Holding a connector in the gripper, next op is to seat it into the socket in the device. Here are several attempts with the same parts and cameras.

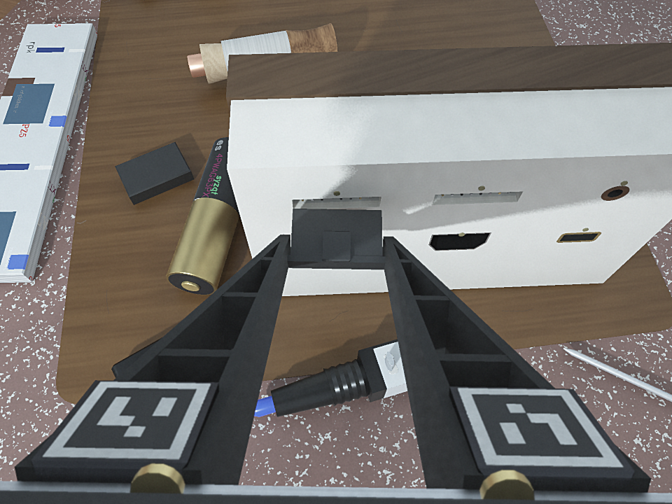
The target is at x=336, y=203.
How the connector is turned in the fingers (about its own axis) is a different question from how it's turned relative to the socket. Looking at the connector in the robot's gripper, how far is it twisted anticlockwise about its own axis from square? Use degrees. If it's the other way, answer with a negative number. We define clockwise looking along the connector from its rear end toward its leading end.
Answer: 0
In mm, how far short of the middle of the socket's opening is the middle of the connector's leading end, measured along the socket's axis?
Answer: 3.4 mm

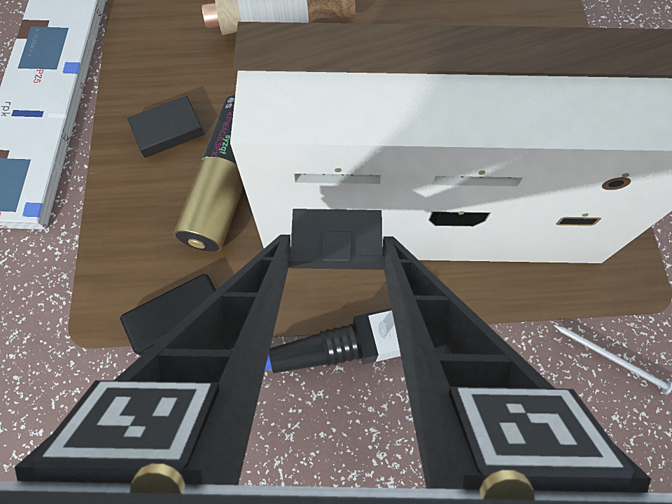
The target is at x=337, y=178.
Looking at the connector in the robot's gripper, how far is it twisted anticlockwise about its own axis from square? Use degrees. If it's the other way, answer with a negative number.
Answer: 0
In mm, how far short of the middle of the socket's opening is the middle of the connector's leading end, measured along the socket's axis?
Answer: 11.9 mm

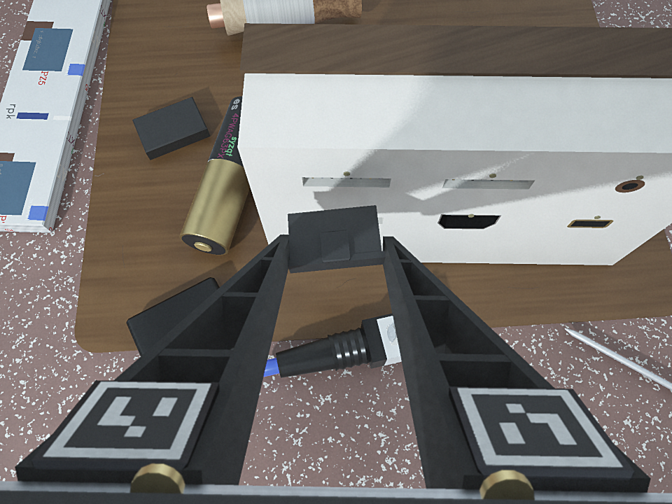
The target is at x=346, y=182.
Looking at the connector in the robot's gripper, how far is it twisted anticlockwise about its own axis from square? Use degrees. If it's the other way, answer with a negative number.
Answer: 3
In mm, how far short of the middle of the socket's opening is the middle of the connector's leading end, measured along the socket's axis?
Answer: 9.8 mm

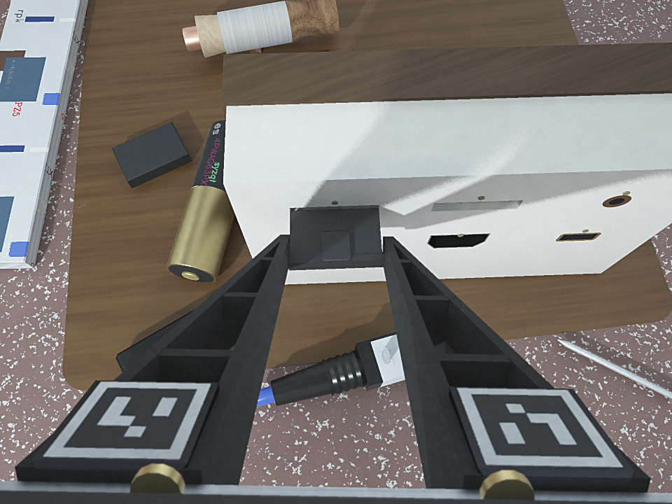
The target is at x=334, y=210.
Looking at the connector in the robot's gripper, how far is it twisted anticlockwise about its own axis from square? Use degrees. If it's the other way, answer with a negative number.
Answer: 0
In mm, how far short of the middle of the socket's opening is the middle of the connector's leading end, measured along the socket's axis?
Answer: 0.7 mm

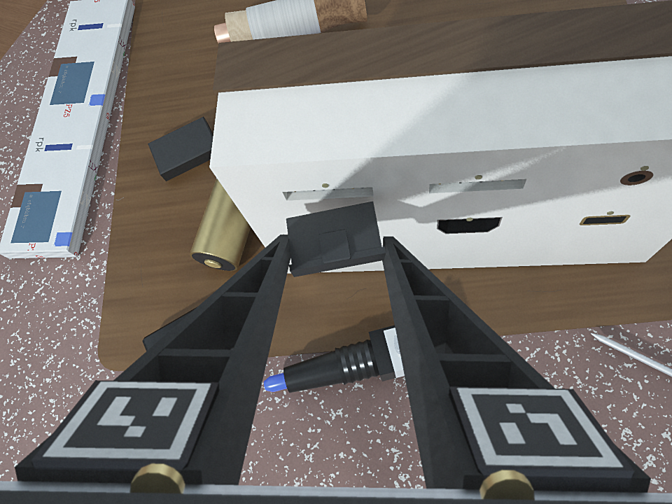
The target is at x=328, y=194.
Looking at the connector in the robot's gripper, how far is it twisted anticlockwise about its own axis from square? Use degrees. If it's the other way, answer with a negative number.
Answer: 8
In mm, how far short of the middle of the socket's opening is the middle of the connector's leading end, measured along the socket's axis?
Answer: 4.6 mm

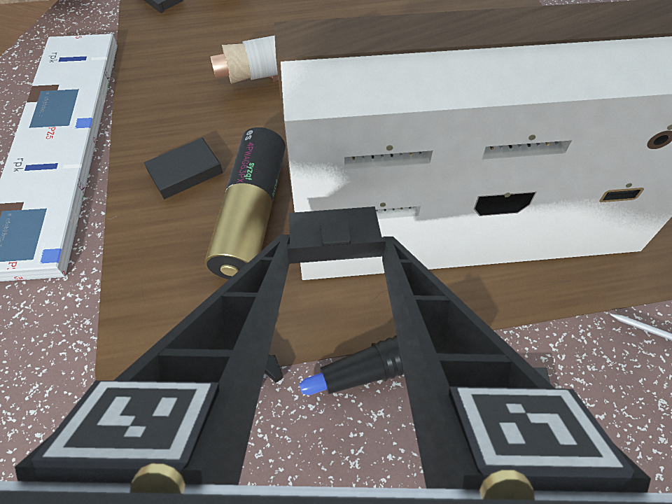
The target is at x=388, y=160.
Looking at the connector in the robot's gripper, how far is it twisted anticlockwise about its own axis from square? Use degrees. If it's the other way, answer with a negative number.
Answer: 2
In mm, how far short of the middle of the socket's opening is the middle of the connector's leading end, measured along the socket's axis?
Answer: 10.9 mm

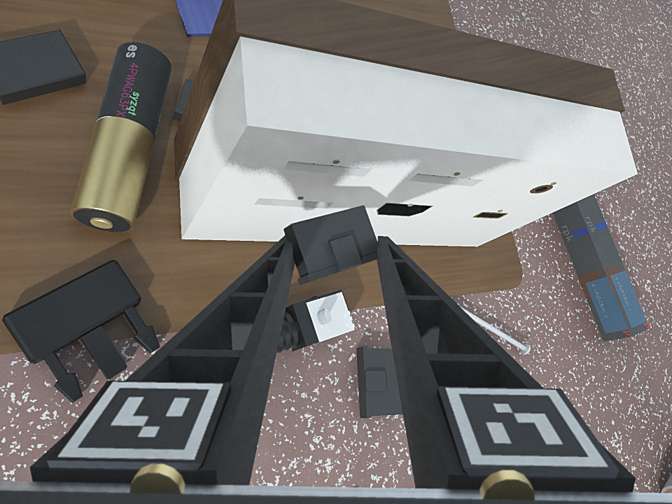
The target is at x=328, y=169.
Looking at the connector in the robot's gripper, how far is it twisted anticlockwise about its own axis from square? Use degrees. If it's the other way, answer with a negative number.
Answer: -32
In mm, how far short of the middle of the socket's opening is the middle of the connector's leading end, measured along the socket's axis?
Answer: 12.9 mm

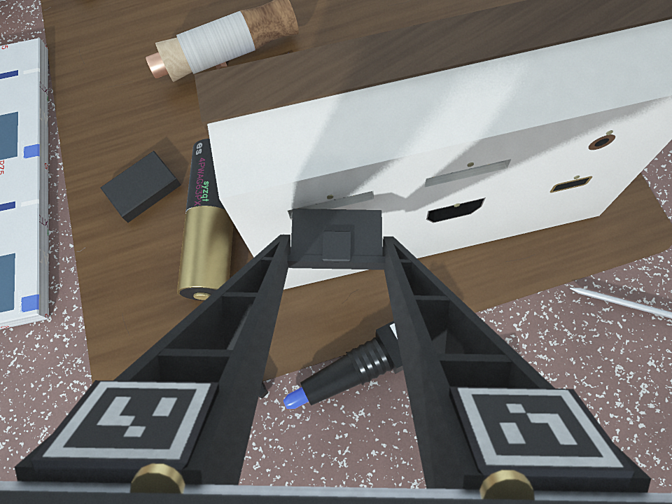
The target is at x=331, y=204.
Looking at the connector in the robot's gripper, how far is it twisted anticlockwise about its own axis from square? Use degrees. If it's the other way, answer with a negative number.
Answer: 0
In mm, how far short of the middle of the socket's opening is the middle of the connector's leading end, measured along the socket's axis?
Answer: 3.9 mm
